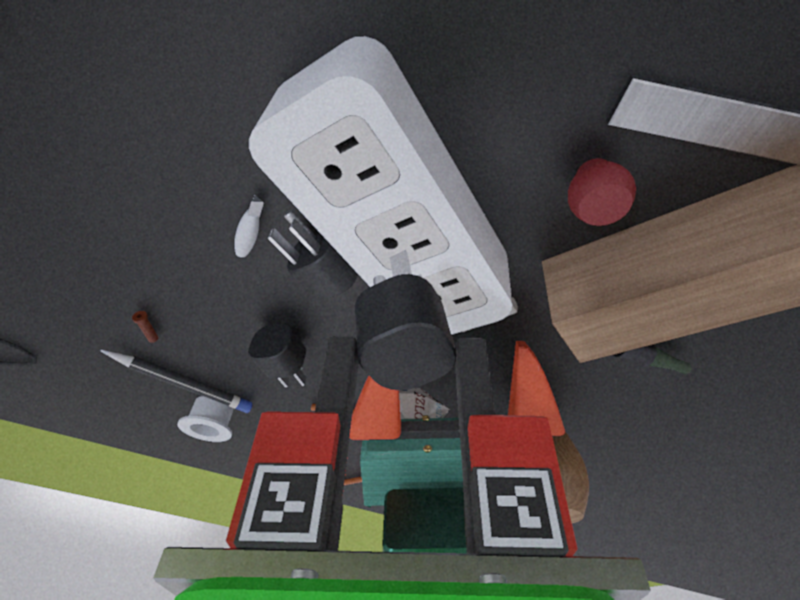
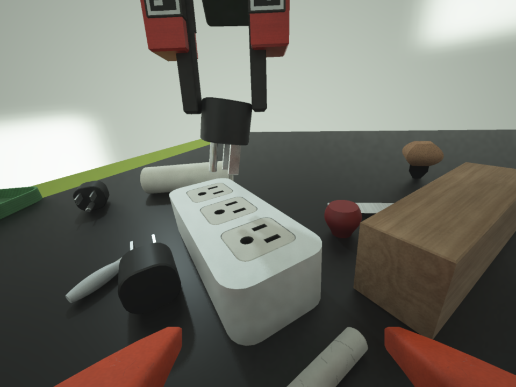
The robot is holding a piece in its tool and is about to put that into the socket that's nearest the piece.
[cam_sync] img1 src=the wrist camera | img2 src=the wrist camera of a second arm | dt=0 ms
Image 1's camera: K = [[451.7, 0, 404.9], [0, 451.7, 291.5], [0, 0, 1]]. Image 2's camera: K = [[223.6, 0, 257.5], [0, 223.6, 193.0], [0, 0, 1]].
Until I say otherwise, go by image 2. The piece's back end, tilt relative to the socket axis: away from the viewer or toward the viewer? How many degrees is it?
3.8 degrees away
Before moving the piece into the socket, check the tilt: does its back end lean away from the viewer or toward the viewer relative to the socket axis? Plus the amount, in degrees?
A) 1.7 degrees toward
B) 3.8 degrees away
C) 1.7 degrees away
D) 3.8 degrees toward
B
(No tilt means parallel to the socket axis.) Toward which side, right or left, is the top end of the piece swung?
right
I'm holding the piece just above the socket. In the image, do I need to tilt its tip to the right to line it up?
Yes
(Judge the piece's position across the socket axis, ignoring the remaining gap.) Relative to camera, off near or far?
Far
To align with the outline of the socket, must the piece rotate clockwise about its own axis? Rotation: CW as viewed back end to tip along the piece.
no
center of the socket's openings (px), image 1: x=402, y=238
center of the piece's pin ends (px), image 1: x=393, y=272
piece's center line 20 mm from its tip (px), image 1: x=400, y=310
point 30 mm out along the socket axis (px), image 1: x=395, y=293
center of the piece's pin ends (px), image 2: x=222, y=172
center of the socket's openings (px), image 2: x=228, y=209
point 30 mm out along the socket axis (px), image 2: x=220, y=164
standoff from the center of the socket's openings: 24 mm
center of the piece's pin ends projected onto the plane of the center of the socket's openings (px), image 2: x=227, y=206
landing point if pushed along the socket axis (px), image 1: x=399, y=229
